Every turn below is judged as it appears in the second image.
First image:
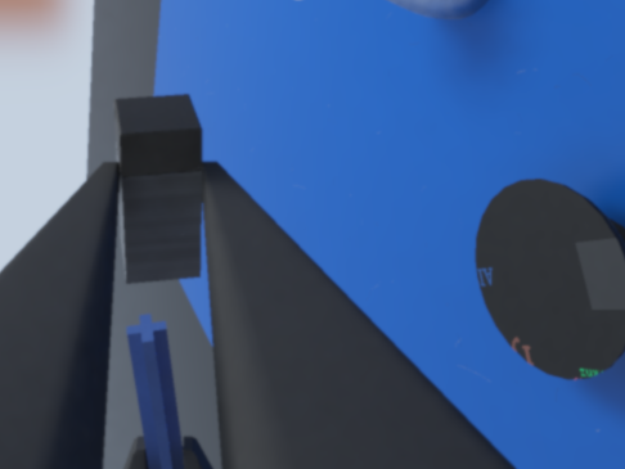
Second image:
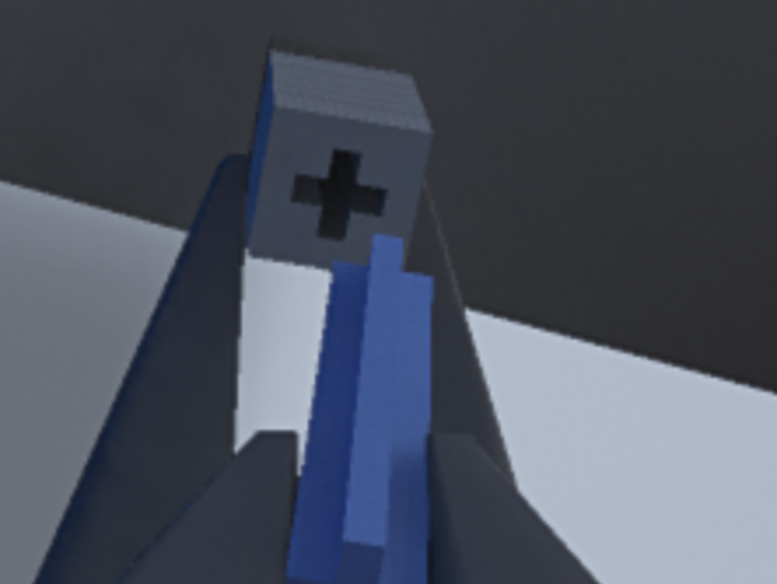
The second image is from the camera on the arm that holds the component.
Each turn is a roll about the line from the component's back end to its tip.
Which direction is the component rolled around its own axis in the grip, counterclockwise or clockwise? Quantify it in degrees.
Clockwise, 8.6 deg
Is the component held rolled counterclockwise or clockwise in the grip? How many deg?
Clockwise, 8.6 deg
